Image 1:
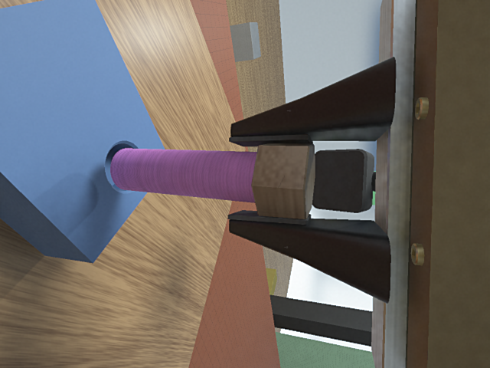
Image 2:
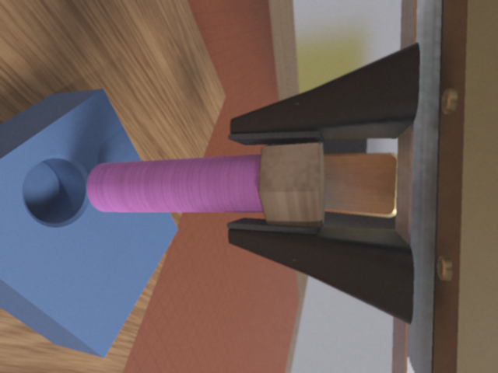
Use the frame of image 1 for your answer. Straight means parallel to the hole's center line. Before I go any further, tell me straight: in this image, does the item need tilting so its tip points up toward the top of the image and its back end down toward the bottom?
No
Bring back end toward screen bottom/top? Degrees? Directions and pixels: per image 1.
Toward screen top, 2°
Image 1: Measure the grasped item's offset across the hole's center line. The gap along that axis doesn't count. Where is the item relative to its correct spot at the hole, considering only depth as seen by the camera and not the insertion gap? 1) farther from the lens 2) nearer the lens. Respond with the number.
2
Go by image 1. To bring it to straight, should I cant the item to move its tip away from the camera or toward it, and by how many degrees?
Tip toward the camera, 2°
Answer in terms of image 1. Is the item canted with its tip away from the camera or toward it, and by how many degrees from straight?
Tip away from the camera, 2°
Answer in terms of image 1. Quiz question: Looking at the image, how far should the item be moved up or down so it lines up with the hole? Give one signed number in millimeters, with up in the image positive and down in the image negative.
+1 mm
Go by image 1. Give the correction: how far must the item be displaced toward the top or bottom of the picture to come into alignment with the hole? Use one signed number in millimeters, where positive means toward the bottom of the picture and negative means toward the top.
-1 mm
